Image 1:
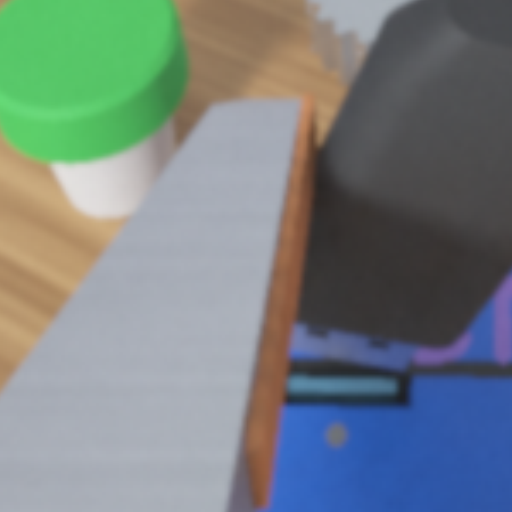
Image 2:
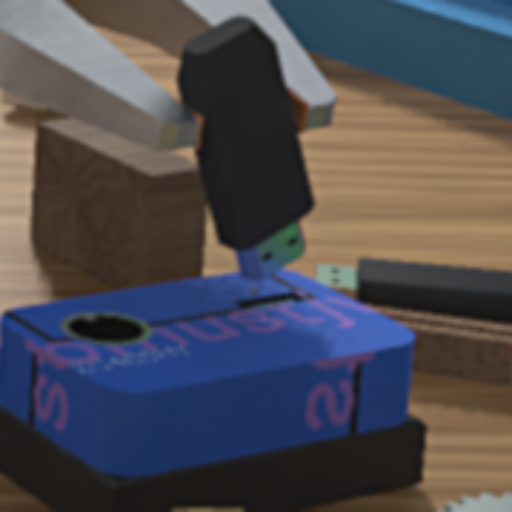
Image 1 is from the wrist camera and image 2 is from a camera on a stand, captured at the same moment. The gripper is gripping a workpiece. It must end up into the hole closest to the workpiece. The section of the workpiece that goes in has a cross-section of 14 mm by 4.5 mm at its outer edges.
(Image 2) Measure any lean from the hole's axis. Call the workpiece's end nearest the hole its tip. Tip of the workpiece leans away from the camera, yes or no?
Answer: Yes
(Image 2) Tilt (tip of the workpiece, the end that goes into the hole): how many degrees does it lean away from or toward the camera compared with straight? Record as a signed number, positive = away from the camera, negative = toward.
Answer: 14°
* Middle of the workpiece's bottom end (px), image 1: (336, 336)
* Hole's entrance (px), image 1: (341, 381)
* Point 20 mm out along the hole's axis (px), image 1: (327, 281)
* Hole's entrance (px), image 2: (270, 300)
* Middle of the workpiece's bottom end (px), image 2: (277, 264)
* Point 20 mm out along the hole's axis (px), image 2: (278, 200)
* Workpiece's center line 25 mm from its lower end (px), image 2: (248, 151)
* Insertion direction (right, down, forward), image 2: [-0.04, 0.98, 0.19]
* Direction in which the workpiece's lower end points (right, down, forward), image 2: [0.26, 0.89, 0.37]
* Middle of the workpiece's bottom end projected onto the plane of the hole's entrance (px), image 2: (274, 302)
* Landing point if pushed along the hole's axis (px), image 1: (341, 372)
